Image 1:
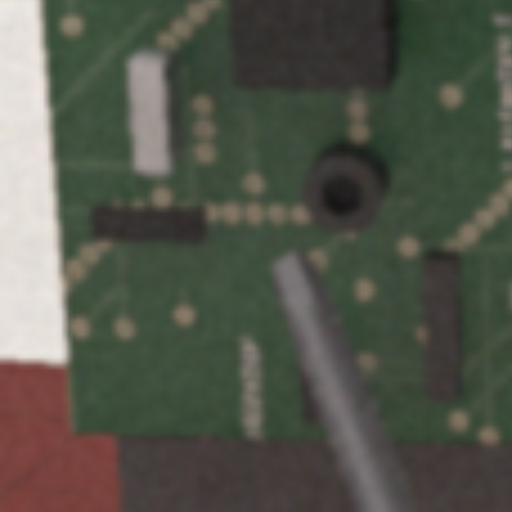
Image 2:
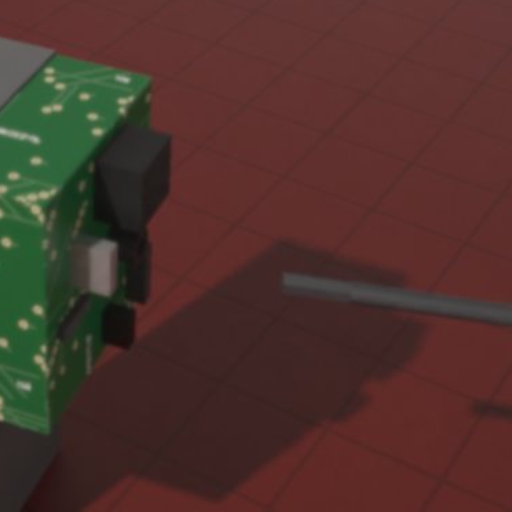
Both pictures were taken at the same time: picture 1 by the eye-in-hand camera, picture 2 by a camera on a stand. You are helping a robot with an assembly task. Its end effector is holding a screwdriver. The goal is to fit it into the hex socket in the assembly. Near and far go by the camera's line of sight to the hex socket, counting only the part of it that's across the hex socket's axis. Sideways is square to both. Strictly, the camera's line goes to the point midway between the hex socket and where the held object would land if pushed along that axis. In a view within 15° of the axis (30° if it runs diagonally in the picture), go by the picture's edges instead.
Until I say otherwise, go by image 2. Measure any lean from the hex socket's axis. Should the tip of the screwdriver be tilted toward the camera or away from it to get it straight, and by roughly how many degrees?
Away from the camera, 15°

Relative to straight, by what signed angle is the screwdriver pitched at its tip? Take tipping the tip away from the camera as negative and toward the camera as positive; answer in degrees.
+15°

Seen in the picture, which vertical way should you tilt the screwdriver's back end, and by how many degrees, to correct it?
Down, 7°

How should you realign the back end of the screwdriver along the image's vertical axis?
Tilt it down
